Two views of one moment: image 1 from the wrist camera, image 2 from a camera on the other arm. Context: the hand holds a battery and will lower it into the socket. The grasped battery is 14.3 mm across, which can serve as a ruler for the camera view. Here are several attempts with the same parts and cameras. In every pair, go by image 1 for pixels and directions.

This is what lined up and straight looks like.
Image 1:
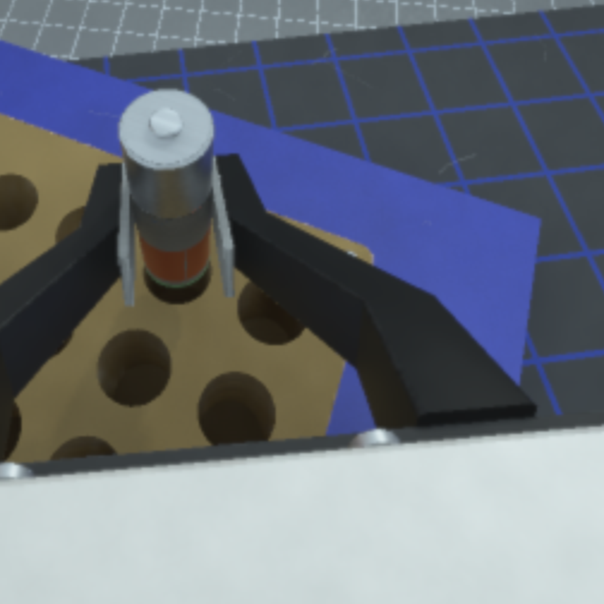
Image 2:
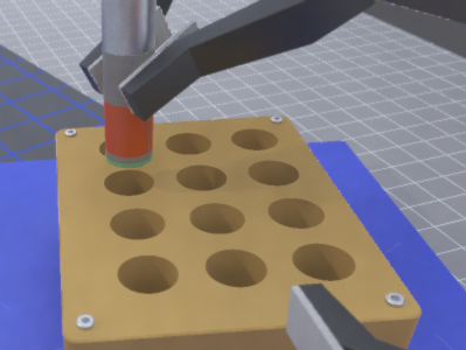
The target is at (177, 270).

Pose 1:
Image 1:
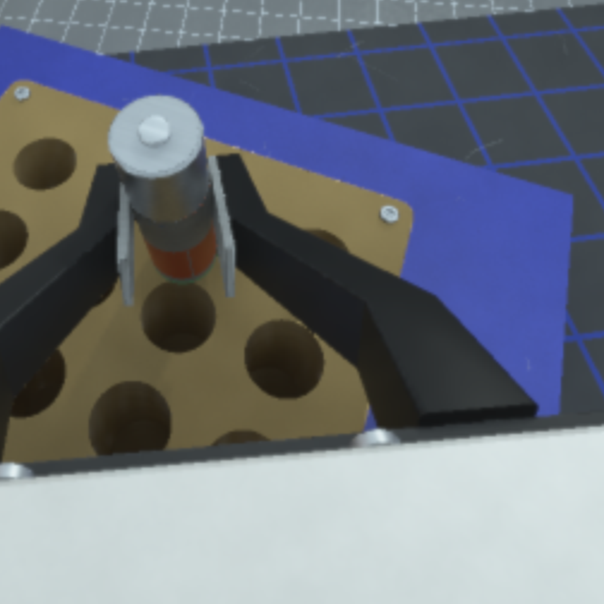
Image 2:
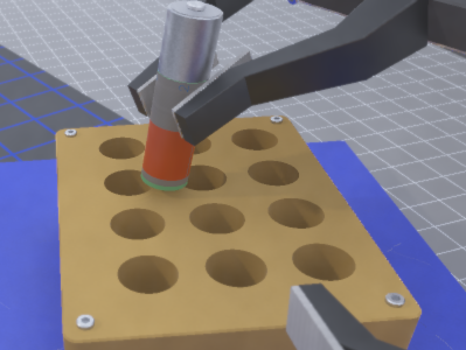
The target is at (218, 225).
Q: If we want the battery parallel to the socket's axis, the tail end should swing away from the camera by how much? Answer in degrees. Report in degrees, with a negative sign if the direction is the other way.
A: 7
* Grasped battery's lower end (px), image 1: (184, 252)
